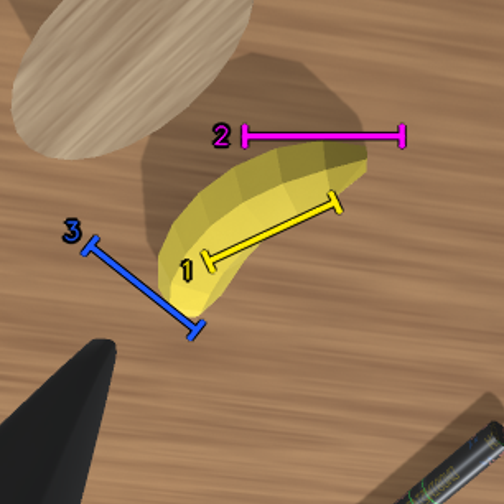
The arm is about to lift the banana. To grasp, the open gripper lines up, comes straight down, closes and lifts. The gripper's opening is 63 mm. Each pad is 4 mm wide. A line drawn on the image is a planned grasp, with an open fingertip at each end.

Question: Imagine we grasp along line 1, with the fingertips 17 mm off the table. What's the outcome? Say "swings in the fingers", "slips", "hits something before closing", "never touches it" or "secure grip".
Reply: hits something before closing
